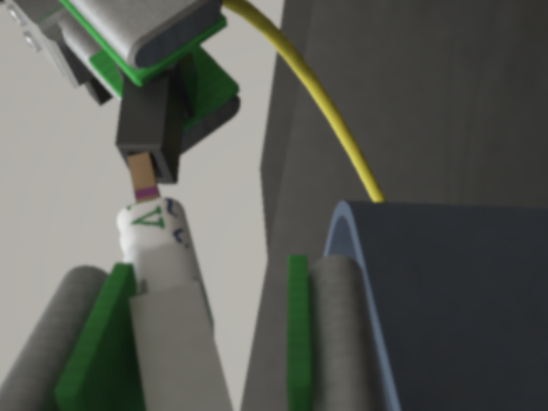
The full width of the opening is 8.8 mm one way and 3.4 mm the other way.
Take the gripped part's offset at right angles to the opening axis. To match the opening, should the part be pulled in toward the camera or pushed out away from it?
Pushed out
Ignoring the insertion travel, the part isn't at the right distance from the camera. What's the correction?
Move it farther from the camera.
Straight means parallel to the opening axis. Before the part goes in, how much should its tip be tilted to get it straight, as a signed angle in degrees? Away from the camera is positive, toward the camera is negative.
-28°
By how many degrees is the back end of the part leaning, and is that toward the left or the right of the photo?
11°, toward the right.
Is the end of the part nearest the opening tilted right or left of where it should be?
left
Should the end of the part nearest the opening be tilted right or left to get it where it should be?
right
